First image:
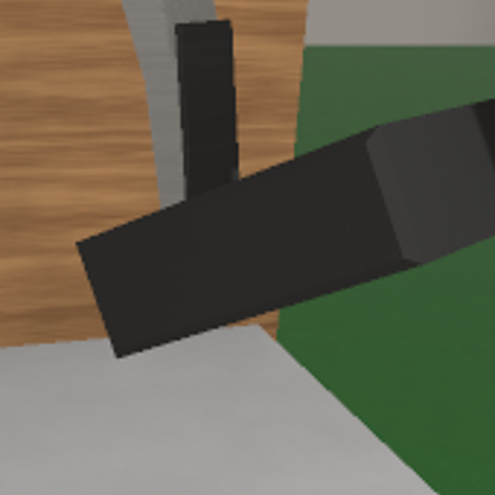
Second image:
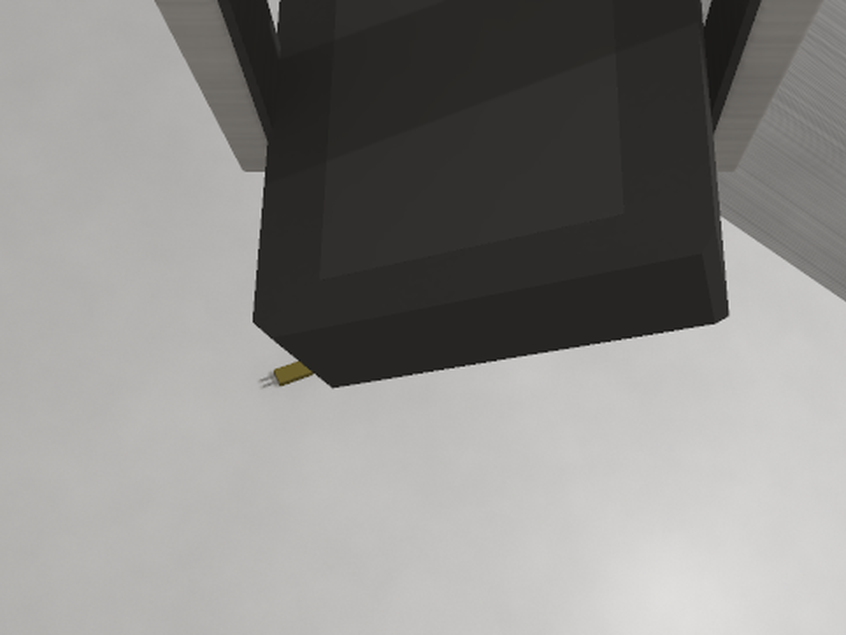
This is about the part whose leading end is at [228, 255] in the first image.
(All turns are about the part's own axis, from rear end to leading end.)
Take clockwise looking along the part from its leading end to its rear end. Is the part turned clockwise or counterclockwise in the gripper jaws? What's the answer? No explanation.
counterclockwise
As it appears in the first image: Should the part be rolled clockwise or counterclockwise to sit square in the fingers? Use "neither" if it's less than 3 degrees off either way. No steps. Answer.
clockwise
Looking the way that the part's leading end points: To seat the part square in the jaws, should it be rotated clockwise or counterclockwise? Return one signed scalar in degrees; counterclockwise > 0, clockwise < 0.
20
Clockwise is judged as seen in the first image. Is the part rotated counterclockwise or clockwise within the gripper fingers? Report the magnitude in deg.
counterclockwise, 20 degrees
